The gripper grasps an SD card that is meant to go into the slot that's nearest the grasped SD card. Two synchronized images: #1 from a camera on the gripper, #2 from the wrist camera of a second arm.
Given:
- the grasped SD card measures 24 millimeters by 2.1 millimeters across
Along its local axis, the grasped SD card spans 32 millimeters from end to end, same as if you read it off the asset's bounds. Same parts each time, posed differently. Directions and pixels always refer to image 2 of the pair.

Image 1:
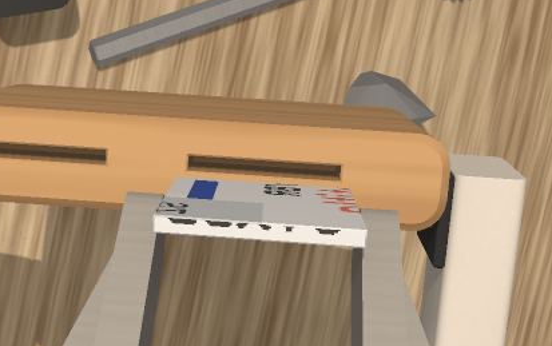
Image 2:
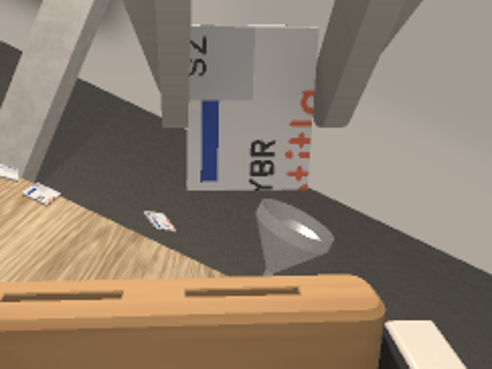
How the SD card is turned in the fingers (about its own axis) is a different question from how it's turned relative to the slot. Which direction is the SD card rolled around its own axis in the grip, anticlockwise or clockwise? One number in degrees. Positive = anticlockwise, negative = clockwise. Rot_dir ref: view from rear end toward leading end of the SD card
0
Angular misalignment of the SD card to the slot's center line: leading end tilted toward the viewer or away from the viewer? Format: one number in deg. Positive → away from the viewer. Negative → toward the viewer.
0
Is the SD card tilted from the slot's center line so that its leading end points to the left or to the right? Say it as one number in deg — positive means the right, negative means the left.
0
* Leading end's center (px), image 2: (246,188)
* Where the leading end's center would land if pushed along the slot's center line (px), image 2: (242,291)

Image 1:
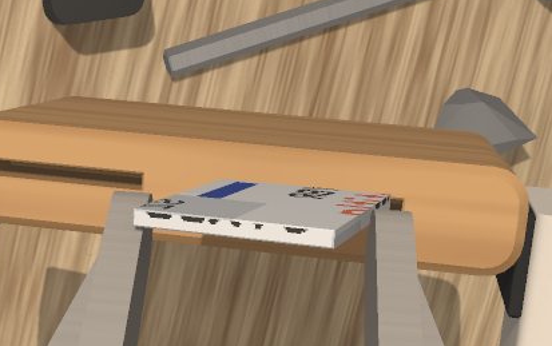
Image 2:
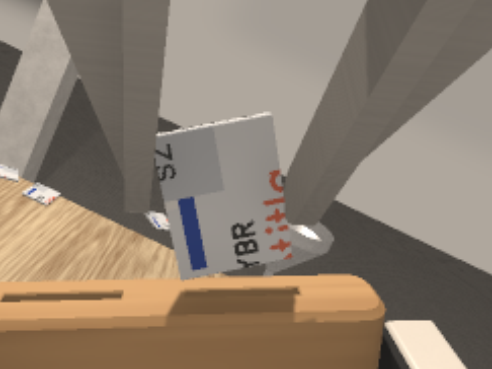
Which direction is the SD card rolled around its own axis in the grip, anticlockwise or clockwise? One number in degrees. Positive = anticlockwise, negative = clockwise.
+1
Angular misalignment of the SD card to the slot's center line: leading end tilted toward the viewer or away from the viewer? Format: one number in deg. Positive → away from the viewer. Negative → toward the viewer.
+2
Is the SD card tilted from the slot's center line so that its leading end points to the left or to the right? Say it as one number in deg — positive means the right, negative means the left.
+11
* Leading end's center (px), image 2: (236,267)
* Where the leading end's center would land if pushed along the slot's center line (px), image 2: (235,287)
